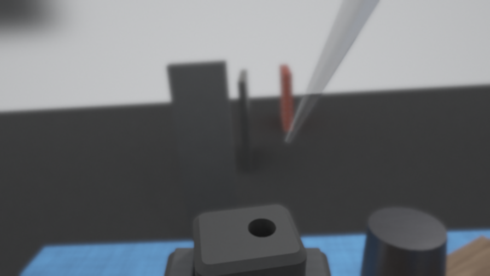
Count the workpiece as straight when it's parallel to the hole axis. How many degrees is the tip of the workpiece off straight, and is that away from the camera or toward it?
3°, away from the camera
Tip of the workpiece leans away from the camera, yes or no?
Yes
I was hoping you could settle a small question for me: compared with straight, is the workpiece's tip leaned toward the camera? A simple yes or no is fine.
No
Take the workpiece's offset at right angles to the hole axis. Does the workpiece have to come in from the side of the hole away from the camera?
No
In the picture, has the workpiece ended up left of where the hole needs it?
No
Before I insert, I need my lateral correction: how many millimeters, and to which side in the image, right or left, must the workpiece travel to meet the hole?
6.1 mm, left
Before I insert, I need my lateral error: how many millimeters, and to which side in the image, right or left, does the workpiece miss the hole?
6.1 mm, right
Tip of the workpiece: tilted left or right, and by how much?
Left by 22°
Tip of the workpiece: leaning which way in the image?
Left
